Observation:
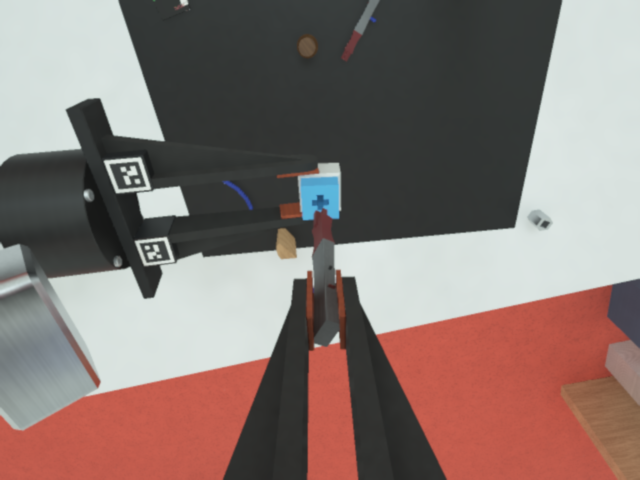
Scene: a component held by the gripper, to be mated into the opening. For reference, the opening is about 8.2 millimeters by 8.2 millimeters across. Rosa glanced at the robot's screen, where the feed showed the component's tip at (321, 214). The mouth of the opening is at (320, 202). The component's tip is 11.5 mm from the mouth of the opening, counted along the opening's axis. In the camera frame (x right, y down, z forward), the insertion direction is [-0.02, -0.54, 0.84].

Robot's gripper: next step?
Turn the component 28° counterclockwise, as seen from its tail end. Then push it straight in.
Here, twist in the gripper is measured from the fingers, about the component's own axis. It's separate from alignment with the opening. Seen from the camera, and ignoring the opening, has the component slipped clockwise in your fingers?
Yes
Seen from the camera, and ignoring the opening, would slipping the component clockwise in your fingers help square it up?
No
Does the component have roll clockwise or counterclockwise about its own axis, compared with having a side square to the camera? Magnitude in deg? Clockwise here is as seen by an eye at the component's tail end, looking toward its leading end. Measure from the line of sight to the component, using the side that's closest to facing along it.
28° clockwise
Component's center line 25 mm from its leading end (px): (322, 244)
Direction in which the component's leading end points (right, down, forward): [-0.02, -0.54, 0.84]
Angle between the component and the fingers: 0°
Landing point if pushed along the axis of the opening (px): (321, 203)
